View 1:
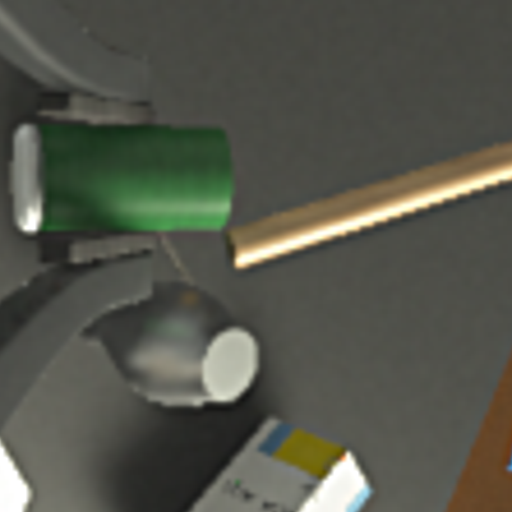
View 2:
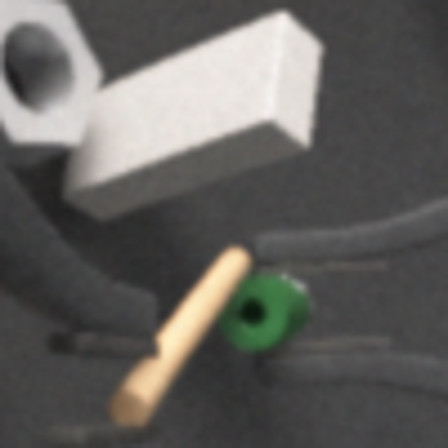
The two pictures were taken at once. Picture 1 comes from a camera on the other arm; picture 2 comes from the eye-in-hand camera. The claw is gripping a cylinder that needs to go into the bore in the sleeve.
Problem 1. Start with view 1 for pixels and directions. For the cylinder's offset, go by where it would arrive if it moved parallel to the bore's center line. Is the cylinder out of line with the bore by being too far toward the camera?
No

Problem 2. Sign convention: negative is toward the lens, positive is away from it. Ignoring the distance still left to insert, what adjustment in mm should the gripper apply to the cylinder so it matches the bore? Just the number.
-3

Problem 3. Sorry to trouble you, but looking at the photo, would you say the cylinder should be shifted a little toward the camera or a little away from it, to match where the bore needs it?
toward

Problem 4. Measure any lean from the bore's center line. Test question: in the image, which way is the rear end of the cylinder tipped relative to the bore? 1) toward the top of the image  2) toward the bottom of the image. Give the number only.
1

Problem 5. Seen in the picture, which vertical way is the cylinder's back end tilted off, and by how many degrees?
Up, 16°

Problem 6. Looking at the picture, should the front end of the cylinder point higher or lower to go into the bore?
higher

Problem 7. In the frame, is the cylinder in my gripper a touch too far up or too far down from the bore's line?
down

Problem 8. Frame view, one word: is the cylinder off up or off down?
down

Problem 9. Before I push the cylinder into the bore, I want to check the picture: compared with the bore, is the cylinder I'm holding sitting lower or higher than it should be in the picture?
lower

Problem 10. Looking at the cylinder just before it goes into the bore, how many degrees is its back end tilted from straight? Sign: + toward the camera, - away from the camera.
+2°
